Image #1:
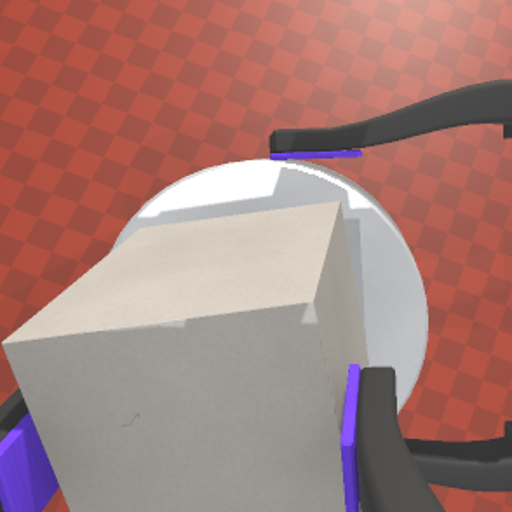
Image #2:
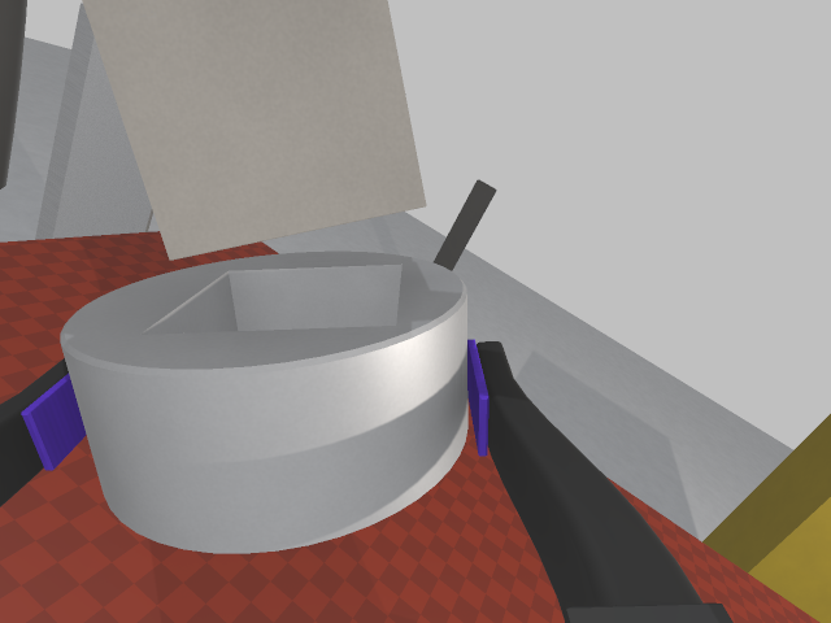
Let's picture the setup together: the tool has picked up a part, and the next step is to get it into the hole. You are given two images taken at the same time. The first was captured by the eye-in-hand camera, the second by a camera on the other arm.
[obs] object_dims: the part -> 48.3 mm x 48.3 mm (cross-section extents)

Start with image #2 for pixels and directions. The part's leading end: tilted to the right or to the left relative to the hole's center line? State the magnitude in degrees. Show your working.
Leading end at (312, 222)
30 mm back along its center line: (277, 83)
If it were straight, that would be at (297, 79)
The difference has a component of 20.6 px to the left
At about 4.81 px/mm, that's 20.6 / 4.81 = 4.3 mm
Its rear end leans asin(4.3 / 30) = 8° that way, so its leading end points to the right
Final answer: right, 8°
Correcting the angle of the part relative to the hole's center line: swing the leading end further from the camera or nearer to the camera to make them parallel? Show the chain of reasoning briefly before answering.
If it were straight, the part would be seen about 82° from end-on
It's seen about 86° from end-on
Its rear end leans 86 - 82 = 4° further from the camera, so its leading end points nearer to the camera
Final answer: further
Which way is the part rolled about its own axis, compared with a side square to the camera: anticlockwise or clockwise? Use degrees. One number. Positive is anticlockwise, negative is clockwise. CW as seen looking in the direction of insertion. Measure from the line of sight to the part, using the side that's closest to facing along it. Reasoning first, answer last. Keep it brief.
Across its leading end, its midline runs from (208, 243) to (414, 200)
Square to the camera, that would run from (205, 245) to (412, 200)
So it's rolled about 7° clockwise
Final answer: -7
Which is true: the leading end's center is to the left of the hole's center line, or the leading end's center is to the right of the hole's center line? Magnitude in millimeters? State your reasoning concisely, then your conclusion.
Leading end at (312, 222), hole at (295, 292)
Gap along the axis ≈ 16.7 mm
Pushed straight in, it lands at (319, 291)
Its miss has a component of 23.8 px to the right
Scale that way ≈ 4.24 px/mm
Offset = 23.8 / 4.24 = 5.6 mm
Final answer: right, 5.6 mm
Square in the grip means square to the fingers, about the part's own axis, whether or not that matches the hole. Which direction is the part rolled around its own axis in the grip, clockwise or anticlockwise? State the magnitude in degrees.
anticlockwise, 6°
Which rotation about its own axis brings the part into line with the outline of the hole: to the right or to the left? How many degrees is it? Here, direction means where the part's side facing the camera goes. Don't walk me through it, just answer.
left, 6°
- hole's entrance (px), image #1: (273, 312)
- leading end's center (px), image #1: (262, 306)
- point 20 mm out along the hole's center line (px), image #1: (264, 331)
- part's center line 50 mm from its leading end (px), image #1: (216, 410)
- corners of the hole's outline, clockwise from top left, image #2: (139, 334), (228, 270), (402, 264), (396, 325)
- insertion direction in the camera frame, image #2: [0.04, 0.95, 0.32]
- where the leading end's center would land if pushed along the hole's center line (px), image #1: (270, 292)
